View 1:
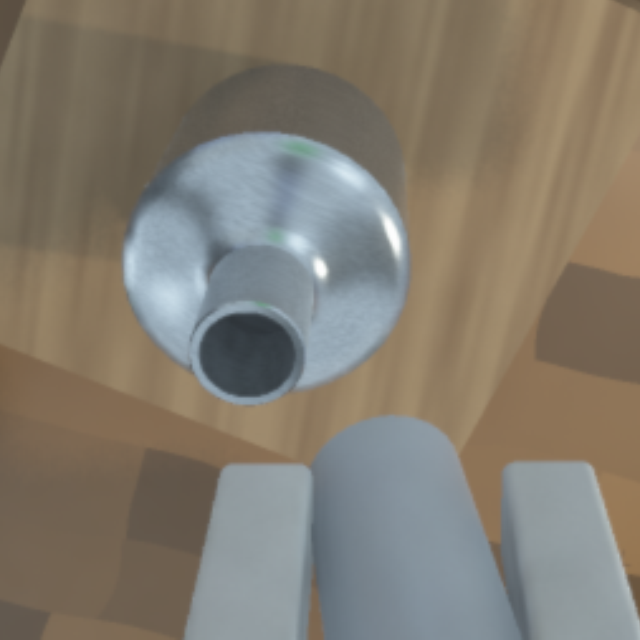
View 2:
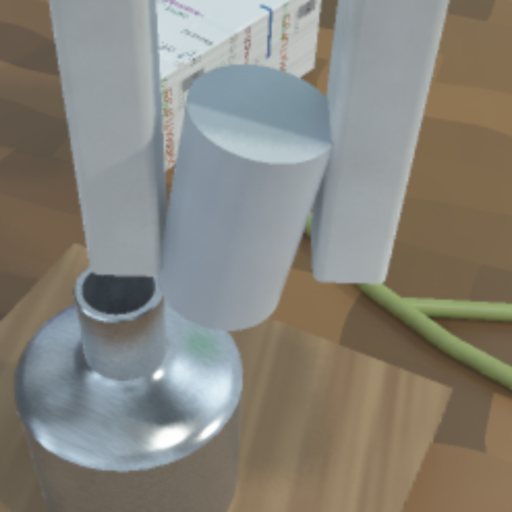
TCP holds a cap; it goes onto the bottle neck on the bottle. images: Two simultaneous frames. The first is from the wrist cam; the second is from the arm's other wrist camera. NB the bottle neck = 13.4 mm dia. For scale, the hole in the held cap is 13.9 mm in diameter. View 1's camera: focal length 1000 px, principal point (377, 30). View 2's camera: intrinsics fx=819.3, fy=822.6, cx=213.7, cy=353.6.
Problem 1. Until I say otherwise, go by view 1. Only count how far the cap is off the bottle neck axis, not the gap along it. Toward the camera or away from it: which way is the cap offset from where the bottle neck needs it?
Away
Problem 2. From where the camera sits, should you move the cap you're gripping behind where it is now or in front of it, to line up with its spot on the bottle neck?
In front
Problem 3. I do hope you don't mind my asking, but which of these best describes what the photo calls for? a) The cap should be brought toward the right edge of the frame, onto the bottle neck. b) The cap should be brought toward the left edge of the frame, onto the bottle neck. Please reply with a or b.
b
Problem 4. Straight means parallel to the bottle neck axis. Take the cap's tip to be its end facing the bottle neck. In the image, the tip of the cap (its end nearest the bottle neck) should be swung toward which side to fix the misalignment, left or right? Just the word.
right
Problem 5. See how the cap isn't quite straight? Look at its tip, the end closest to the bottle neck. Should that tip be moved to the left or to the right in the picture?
Right
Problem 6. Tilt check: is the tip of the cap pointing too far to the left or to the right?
left
